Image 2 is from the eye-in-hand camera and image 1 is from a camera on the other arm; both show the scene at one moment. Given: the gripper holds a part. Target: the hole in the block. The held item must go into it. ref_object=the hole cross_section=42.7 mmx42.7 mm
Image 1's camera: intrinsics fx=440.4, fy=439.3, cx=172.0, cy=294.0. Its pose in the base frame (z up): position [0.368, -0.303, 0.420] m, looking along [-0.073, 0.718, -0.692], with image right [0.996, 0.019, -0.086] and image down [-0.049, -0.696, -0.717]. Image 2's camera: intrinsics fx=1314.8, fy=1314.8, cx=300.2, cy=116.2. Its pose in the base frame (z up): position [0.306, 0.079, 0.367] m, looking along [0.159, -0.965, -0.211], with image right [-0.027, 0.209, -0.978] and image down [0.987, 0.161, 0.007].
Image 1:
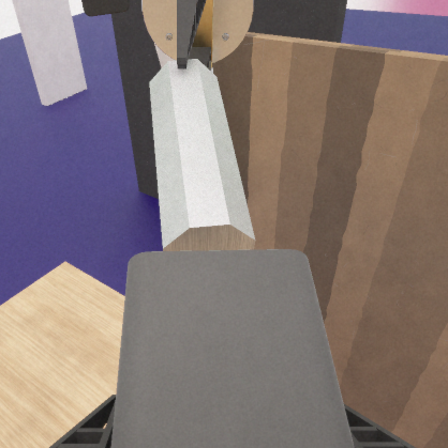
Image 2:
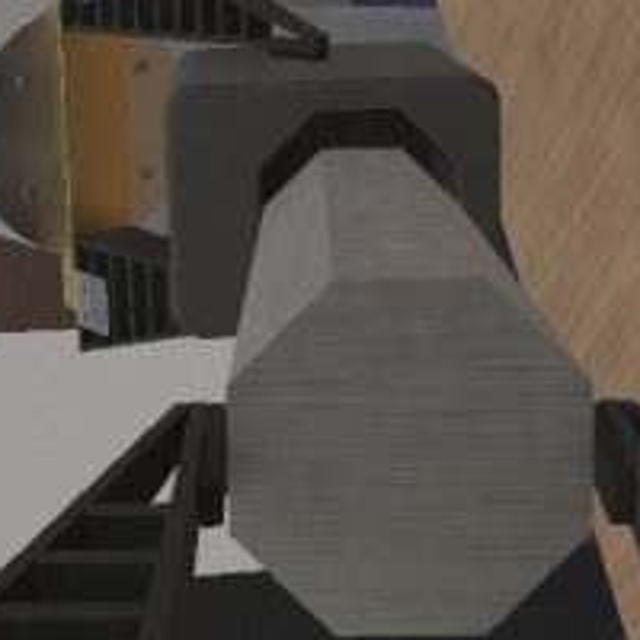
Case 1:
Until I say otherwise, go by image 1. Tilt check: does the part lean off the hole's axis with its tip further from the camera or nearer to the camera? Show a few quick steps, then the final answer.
Tip at (208, 256)
50 mm back along its center line: (196, 175)
If it were straight, that would be at (204, 181)
The difference has a component of 6.5 px nearer to the camera
At about 1.69 px/mm, that's 6.5 / 1.69 = 3.8 mm
Its back end leans asin(3.8 / 50) = 4° that way, so its tip points further from the camera
Answer: further

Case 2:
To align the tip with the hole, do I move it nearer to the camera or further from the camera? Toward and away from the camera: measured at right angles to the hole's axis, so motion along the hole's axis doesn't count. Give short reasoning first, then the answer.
Image 1: tip at (208, 256), hole at (212, 322)
Image 2: tip at (362, 245), hole at (360, 208)
Let g be the gap along the axis, d the offset away from image 1's camera, and s the offset to the right in image 1
s ≈ 0.2 mm
In image 1 it looks 27.7 mm out along the axis: 0.83 g - 0.56 d = 27.7
In image 2 it looks -2.8 mm across the axis (right is positive): 0.88 d - 0.48 s = -2.8
Solving: g = 31.3 mm, d = -3.1 mm
Answer: further
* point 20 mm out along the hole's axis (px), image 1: (209, 282)
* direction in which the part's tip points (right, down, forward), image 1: [0.07, 0.83, -0.56]
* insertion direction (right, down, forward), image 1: [-0.01, 0.79, -0.61]
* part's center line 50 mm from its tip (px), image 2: (375, 304)
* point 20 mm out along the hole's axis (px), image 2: (371, 230)
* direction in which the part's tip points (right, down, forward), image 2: [0.01, -0.08, 1.00]
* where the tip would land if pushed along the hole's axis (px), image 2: (345, 208)
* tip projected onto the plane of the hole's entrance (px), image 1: (212, 318)
